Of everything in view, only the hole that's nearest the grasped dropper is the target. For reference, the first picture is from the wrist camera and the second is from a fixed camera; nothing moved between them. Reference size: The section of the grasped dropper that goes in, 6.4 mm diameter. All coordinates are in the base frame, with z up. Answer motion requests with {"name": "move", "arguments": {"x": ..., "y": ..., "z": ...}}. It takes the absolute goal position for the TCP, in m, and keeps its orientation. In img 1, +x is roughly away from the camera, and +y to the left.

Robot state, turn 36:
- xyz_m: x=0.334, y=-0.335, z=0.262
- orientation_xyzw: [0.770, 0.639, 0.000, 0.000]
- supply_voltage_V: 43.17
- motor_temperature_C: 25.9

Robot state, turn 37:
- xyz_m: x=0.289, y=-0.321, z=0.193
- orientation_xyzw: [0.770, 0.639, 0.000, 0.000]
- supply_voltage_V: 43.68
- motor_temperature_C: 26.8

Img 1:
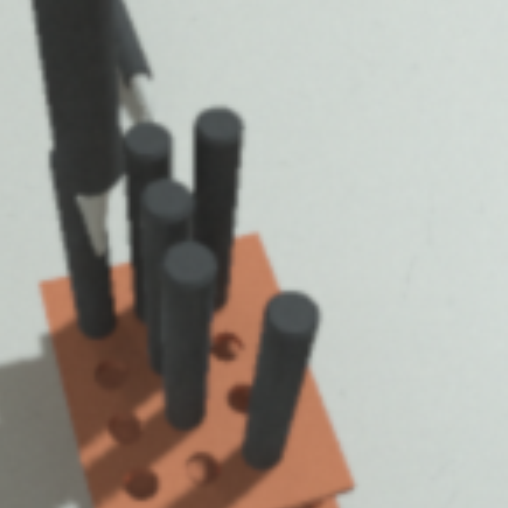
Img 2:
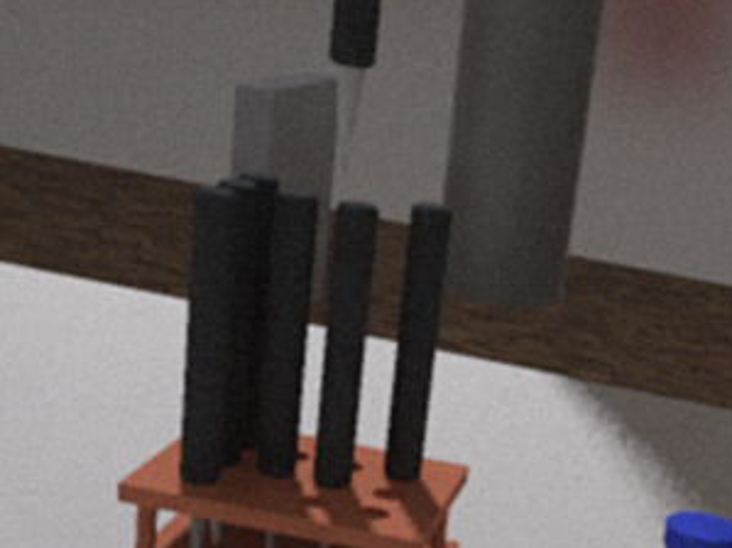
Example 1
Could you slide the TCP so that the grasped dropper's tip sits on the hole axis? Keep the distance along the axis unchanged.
{"name": "move", "arguments": {"x": 0.289, "y": -0.322, "z": 0.193}}
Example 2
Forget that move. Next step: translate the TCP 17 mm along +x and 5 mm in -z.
{"name": "move", "arguments": {"x": 0.306, "y": -0.321, "z": 0.188}}
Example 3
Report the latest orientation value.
[0.770, 0.639, 0.000, 0.000]
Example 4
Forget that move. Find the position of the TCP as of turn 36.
x=0.334, y=-0.335, z=0.262
